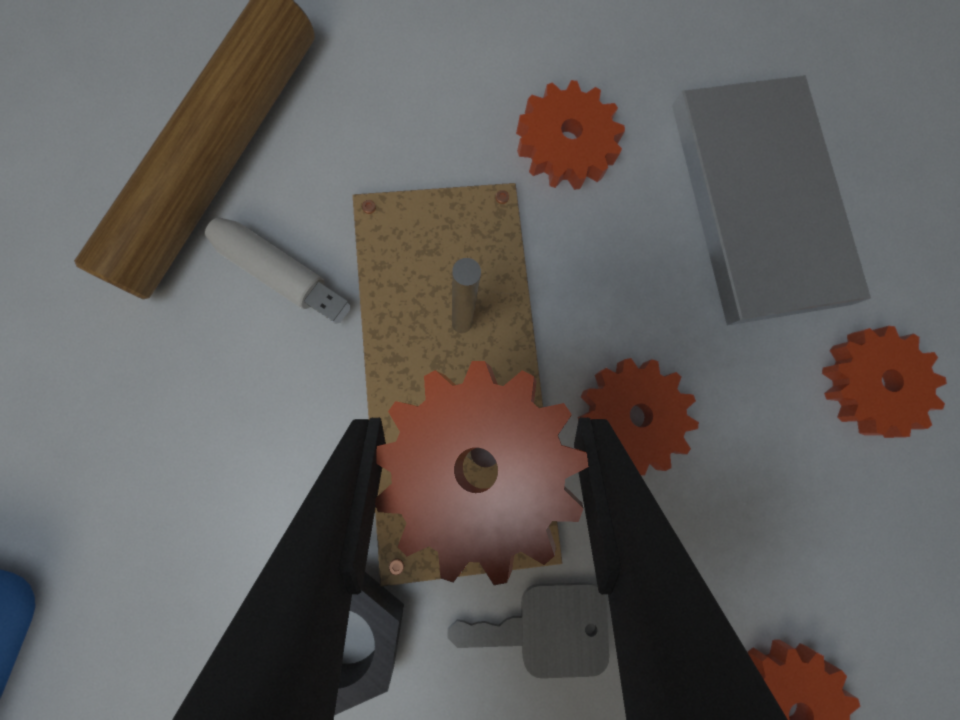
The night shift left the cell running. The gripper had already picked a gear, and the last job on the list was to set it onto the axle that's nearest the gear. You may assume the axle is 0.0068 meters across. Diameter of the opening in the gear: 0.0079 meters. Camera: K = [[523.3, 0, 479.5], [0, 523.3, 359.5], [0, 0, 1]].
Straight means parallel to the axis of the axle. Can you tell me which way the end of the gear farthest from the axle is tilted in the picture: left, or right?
Left
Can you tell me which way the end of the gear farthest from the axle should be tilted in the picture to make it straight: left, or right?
Right
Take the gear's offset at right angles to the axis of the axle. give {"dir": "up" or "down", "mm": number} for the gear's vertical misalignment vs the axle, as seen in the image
{"dir": "down", "mm": 3}
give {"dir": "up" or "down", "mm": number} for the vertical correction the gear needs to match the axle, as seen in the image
{"dir": "up", "mm": 3}
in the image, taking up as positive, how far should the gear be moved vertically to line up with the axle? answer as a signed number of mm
+3 mm
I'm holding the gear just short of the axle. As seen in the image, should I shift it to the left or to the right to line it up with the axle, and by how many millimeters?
To the right, 2 mm
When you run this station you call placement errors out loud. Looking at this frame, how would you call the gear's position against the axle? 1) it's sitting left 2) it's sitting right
1
